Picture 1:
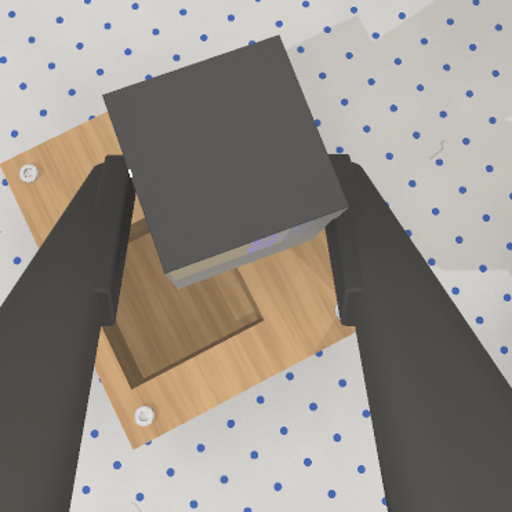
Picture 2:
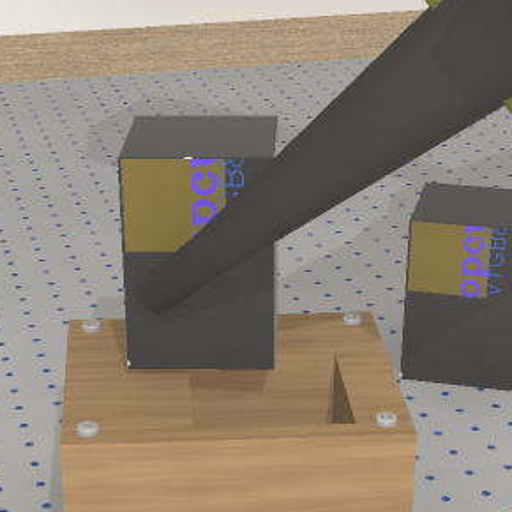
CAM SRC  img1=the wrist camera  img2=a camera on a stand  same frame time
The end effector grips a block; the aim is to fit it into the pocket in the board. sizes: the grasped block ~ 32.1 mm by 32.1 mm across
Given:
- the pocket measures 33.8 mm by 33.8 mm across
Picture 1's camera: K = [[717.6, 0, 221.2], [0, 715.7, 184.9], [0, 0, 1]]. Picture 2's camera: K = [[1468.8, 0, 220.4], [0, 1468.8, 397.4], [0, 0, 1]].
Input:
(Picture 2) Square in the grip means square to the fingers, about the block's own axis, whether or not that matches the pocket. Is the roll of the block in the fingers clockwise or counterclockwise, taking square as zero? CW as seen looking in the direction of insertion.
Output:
counterclockwise

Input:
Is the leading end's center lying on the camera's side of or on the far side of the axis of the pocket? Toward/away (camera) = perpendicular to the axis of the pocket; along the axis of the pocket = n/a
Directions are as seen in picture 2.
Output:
far side

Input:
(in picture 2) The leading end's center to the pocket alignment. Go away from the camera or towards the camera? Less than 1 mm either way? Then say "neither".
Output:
towards

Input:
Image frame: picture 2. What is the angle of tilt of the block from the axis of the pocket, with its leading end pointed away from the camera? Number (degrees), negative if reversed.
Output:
-1

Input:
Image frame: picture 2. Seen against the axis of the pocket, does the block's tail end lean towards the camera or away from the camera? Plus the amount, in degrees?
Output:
away, 1 degree

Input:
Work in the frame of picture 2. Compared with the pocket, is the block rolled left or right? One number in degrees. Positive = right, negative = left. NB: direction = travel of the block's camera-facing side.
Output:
-7

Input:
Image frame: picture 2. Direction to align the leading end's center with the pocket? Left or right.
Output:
right

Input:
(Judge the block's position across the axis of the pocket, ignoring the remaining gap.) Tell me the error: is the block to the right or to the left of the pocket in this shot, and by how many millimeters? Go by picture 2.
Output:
To the left, 14 millimeters

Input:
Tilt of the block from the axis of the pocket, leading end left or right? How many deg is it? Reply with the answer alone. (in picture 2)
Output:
right, 1 degree

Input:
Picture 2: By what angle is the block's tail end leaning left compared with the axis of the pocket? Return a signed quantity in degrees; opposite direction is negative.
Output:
+1
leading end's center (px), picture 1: [220, 199]
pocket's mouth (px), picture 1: [165, 287]
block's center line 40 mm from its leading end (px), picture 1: [223, 160]
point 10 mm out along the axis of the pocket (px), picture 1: [162, 286]
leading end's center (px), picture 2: [206, 339]
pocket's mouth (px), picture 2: [267, 389]
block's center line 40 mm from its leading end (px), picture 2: [202, 170]
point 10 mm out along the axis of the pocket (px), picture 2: [268, 347]
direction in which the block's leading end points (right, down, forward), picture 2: [0.02, 0.90, 0.44]
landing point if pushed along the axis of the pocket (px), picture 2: [206, 350]
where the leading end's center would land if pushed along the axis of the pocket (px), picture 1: [220, 201]

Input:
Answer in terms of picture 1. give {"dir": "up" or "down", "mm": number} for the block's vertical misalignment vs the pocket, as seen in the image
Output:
{"dir": "up", "mm": 20}

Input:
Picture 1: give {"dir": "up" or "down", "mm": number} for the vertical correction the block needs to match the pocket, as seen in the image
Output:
{"dir": "down", "mm": 20}

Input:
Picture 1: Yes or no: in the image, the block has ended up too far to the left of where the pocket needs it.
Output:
No

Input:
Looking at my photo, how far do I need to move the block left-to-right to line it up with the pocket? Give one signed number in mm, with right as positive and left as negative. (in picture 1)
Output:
-13 mm
